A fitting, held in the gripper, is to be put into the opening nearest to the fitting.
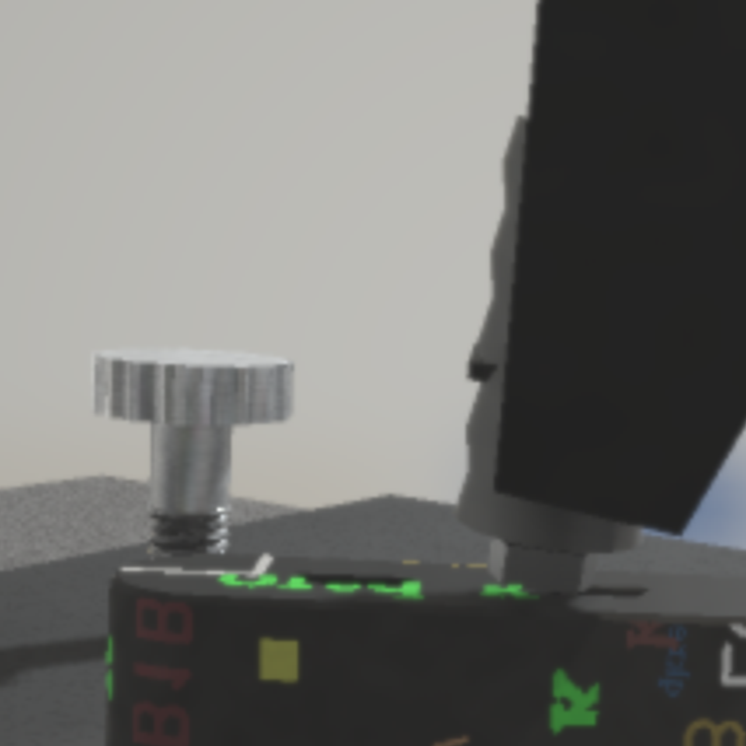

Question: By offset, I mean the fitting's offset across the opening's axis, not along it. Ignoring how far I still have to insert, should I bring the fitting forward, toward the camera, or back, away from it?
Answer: I should bring it back.
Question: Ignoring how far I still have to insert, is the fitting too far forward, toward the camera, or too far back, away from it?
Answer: It's too far forward.
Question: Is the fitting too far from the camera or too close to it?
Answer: Too close to the camera, by 2.2 mm.
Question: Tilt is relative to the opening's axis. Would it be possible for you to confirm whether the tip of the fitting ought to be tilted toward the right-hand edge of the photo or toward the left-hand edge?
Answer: It ought to be tilted toward the right-hand edge.
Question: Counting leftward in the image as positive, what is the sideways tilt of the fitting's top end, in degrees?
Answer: -5°
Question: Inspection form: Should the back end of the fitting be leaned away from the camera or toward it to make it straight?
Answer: The back end should be leaned 5° away from the camera.
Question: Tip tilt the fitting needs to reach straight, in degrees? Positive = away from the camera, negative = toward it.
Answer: -5°
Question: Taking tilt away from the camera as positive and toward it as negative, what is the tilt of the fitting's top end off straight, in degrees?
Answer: -5°
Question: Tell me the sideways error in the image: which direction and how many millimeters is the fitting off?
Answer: Left, 4.4 mm
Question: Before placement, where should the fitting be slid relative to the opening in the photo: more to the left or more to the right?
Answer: It should be slid more to the right.
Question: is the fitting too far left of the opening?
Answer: yes
